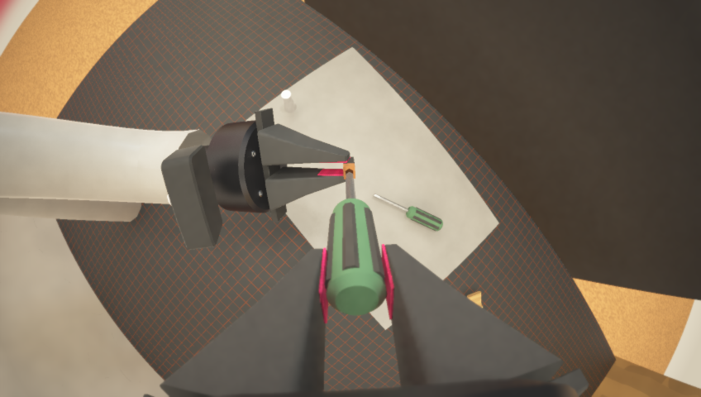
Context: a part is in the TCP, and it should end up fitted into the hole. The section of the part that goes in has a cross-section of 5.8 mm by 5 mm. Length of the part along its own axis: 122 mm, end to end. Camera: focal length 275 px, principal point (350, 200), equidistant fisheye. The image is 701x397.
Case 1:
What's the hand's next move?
It's lined up and straight, so slide it straight in.

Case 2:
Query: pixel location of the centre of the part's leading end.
(349, 175)

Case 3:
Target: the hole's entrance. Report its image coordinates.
(349, 172)

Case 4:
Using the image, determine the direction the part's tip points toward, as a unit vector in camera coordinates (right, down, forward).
[-0.02, -0.41, 0.91]

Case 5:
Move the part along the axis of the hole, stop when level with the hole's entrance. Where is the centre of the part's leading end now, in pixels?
(349, 172)
